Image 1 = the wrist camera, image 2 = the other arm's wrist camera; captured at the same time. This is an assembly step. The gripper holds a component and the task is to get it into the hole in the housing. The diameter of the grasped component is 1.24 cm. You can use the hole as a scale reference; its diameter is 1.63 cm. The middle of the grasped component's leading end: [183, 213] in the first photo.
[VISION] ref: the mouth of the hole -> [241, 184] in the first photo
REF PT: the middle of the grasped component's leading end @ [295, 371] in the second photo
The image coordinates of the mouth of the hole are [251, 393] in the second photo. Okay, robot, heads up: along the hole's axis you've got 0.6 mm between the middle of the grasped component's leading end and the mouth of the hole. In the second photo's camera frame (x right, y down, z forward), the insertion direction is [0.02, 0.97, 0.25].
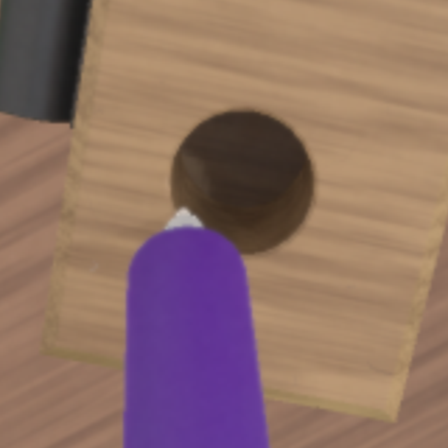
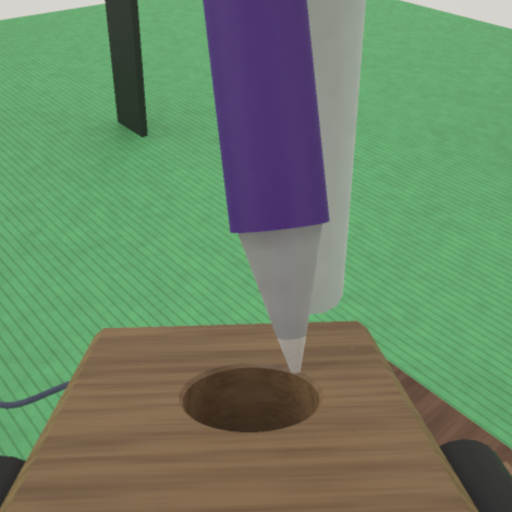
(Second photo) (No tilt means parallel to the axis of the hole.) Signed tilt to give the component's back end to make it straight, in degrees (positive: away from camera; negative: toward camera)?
-9°

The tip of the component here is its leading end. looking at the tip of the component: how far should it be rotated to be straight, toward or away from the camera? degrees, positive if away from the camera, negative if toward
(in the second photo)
+9°

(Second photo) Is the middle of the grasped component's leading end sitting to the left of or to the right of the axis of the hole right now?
right

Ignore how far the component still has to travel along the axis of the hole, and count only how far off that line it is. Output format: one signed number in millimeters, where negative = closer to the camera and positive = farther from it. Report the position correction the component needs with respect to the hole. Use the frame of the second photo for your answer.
-4.8

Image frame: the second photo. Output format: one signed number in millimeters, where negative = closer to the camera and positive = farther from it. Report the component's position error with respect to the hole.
4.8

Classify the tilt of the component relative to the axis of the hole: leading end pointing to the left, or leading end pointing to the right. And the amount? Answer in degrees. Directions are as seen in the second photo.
right, 6°

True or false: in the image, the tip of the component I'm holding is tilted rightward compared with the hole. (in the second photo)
True
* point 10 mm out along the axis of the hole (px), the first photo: [241, 203]
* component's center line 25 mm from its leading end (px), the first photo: [188, 309]
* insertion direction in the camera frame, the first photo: [-0.01, -0.40, 0.92]
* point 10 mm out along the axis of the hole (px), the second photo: [249, 315]
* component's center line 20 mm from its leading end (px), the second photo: [278, 215]
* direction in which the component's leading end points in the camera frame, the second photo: [0.11, 0.99, 0.09]
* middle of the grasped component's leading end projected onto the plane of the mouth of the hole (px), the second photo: [295, 375]
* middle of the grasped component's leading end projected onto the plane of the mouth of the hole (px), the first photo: [183, 212]

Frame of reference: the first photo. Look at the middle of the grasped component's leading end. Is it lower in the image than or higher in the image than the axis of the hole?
lower

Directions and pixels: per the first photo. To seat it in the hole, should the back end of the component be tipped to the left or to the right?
left

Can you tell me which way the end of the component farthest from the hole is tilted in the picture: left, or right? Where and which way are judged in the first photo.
Right
